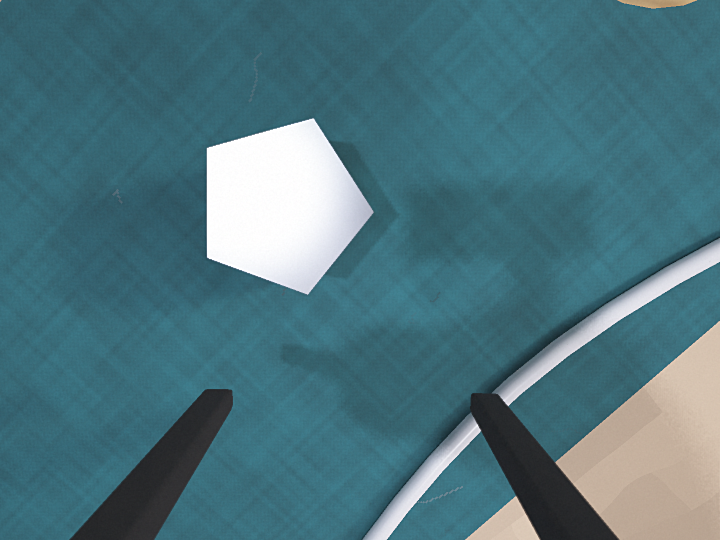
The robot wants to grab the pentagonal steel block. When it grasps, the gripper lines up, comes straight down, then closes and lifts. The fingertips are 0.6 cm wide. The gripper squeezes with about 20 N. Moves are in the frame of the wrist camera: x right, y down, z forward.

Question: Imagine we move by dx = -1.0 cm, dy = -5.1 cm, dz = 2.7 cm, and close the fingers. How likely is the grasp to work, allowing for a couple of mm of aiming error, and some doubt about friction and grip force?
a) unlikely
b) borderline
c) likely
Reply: c
